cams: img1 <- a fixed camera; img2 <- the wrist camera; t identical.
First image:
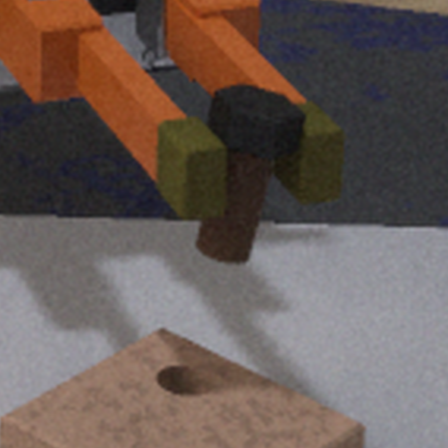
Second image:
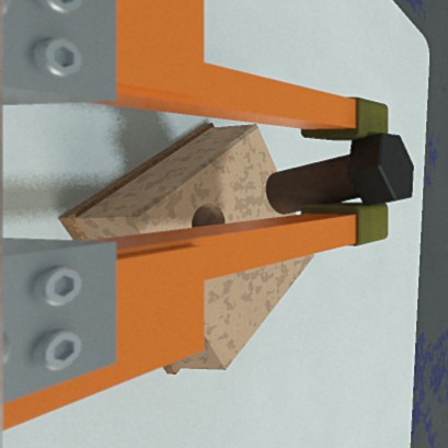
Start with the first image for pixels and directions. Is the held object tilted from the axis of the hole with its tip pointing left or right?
left
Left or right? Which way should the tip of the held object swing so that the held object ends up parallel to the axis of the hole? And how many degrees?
right, 8°
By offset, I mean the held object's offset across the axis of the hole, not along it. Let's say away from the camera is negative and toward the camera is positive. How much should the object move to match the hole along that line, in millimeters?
+8.5 mm
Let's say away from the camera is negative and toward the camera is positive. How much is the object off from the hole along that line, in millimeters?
-8.5 mm
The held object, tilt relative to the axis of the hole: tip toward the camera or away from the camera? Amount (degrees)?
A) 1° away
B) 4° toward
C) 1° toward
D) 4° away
B
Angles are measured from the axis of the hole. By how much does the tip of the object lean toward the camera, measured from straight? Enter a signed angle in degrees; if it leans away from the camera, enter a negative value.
4°
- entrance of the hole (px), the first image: [184, 380]
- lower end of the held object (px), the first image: [222, 250]
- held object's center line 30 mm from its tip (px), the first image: [252, 133]
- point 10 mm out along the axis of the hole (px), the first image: [188, 343]
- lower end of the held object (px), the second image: [281, 193]
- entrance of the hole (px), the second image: [209, 224]
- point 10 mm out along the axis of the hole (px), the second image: [236, 223]
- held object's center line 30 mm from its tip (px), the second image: [372, 171]
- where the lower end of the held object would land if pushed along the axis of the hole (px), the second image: [194, 197]
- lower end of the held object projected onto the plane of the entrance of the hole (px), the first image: [211, 365]
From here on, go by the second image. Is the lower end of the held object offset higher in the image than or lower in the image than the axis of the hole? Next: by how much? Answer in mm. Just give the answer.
higher, 8.6 mm
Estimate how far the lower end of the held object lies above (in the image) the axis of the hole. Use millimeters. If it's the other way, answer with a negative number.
8.6
